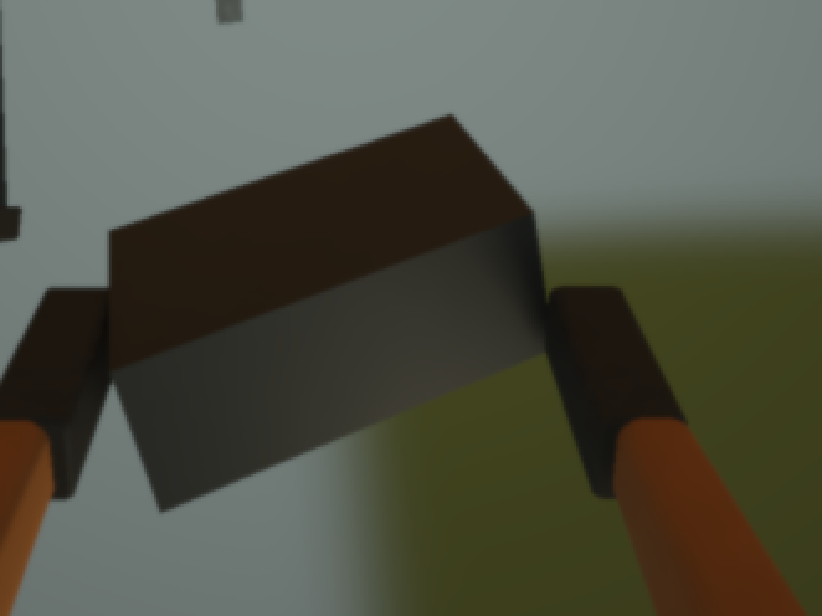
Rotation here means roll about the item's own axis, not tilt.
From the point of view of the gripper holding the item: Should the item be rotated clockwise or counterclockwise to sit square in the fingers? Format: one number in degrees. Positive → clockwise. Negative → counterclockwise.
12

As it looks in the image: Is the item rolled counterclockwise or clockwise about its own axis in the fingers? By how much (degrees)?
counterclockwise, 12 degrees
